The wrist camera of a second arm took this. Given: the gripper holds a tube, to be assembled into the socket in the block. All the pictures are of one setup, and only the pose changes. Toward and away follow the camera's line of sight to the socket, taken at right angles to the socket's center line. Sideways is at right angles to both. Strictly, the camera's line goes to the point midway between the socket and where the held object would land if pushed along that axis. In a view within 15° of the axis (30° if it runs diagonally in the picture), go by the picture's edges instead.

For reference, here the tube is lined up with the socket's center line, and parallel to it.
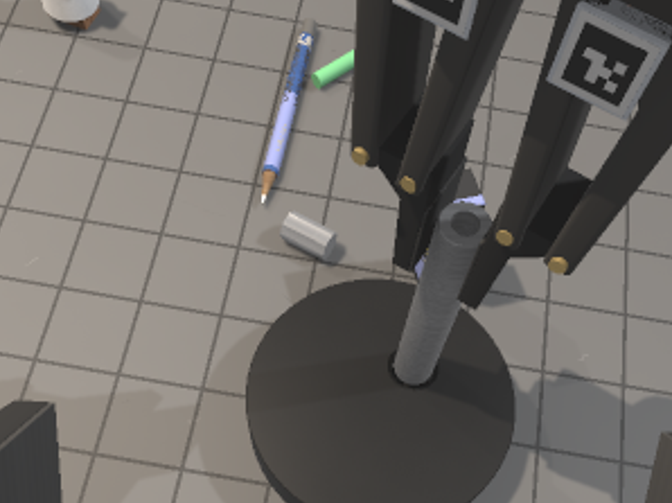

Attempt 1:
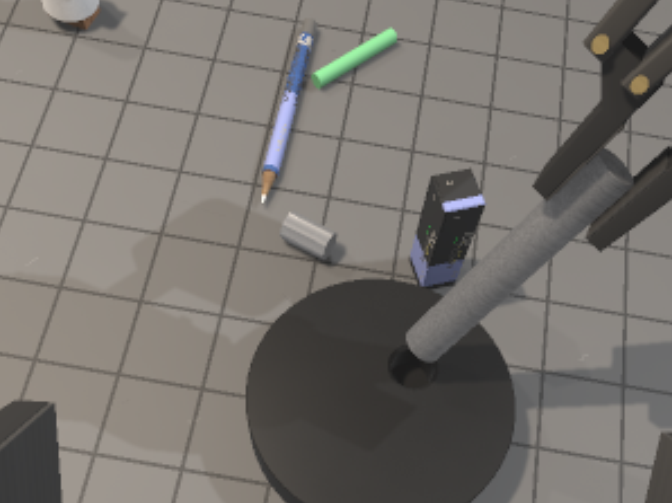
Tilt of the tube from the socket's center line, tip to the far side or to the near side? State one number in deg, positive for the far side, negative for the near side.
-24
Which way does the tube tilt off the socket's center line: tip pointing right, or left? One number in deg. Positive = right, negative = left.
-22
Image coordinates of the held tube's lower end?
(422, 345)
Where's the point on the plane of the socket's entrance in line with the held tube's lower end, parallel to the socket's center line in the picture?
(416, 359)

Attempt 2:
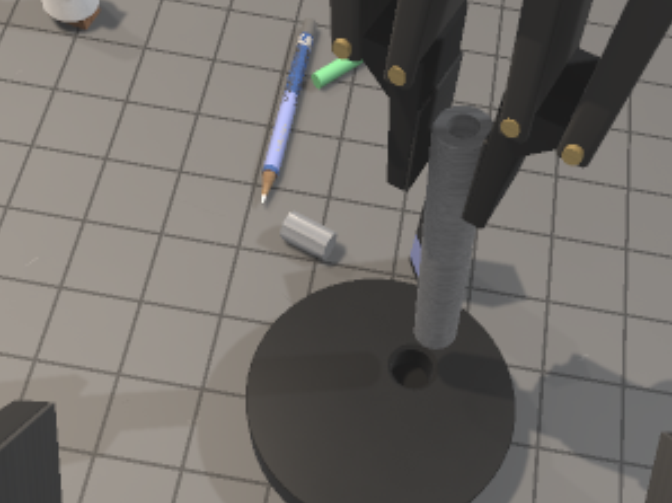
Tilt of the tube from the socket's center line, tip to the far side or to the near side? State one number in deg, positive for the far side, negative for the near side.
-3
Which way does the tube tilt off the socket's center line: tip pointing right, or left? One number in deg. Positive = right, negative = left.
7
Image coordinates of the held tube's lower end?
(435, 331)
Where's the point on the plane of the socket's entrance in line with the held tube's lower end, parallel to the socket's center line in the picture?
(423, 360)

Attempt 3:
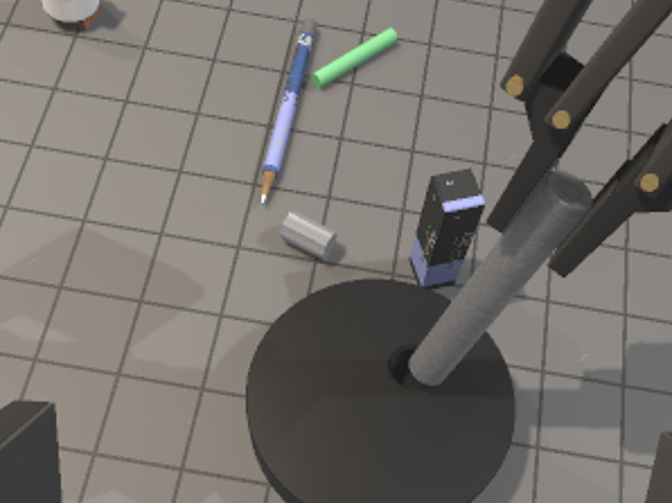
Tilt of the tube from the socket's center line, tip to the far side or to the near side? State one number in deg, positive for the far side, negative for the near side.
-16
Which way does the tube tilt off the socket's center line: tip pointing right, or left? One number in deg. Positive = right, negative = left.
-12
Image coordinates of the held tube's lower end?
(427, 368)
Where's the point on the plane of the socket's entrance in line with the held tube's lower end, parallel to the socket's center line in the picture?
(424, 375)
